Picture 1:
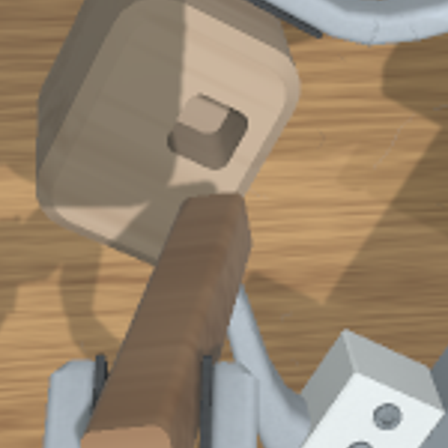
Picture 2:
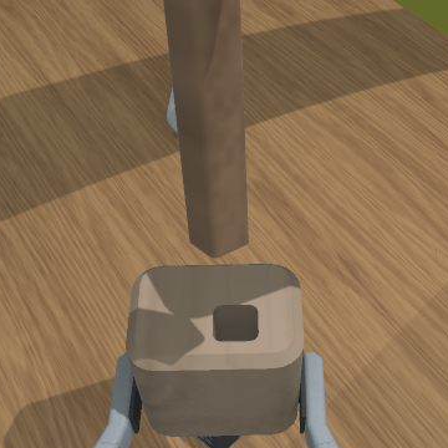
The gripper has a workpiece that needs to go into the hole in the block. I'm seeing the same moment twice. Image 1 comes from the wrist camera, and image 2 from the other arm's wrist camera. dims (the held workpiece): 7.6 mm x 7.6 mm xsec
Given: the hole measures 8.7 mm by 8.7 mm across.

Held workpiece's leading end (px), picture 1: (216, 225)
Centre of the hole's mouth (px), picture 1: (207, 132)
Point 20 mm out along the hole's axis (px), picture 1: (221, 202)
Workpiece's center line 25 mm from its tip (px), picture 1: (185, 313)
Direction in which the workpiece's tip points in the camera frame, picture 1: [0.11, -0.47, 0.88]
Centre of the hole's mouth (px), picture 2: (235, 322)
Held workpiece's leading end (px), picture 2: (219, 241)
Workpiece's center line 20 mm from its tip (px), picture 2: (210, 120)
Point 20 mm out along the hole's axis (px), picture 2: (231, 251)
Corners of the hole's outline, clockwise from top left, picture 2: (213, 305), (257, 304), (258, 341), (212, 342)
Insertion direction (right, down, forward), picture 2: [0.00, 0.55, 0.84]
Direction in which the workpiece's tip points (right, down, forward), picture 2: [0.01, 0.73, 0.69]
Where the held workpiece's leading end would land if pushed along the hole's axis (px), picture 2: (225, 323)
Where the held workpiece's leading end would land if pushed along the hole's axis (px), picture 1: (201, 145)
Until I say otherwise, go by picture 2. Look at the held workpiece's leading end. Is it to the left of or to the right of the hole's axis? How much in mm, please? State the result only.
1.9 mm left
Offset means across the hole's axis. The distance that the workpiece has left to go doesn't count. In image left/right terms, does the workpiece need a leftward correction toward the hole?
No
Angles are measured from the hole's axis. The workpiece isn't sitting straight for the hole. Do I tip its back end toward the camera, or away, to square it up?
Toward
